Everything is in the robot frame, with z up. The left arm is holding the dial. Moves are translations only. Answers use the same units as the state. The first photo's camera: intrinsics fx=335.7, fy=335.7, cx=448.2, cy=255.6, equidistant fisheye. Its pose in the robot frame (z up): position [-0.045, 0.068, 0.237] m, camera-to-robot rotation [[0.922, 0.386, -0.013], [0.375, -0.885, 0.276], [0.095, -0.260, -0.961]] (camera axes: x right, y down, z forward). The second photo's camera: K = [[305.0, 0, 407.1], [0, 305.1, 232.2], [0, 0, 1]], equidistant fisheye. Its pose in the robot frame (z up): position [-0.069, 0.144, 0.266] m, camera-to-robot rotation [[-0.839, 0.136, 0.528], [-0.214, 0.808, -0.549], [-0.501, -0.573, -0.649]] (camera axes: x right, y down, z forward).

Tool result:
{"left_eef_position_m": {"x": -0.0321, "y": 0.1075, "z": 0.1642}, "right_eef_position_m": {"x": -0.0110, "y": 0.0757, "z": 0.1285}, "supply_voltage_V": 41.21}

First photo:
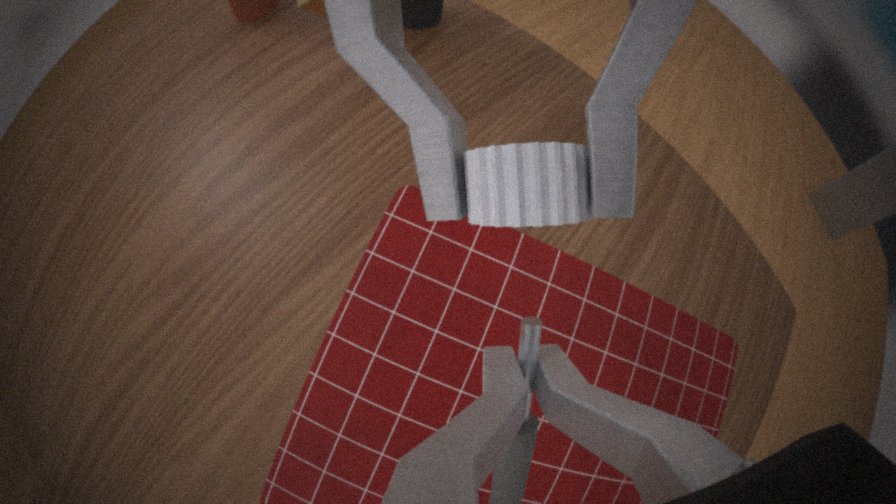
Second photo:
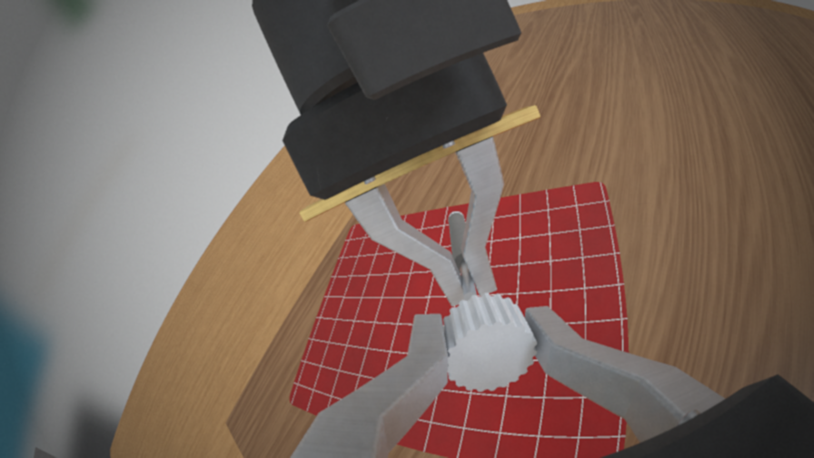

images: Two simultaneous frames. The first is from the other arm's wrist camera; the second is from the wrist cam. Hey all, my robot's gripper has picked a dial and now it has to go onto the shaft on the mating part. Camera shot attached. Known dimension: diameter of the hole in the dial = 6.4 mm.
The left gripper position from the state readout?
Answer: {"x": -0.0321, "y": 0.1075, "z": 0.1642}
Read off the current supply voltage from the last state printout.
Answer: 41.21 V
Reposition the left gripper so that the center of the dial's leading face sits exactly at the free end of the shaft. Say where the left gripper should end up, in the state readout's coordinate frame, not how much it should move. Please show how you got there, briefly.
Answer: Now at {"x": -0.0321, "y": 0.1075, "z": 0.1642}
Move by {"x": 0.0135, "y": -0.0210, "z": -0.0160}
x: -0.0321 + 0.0135 = -0.0186
y: 0.1075 - 0.0210 = 0.0865
z: 0.1642 - 0.0160 = 0.1482
So: {"x": -0.0186, "y": 0.0865, "z": 0.1482}
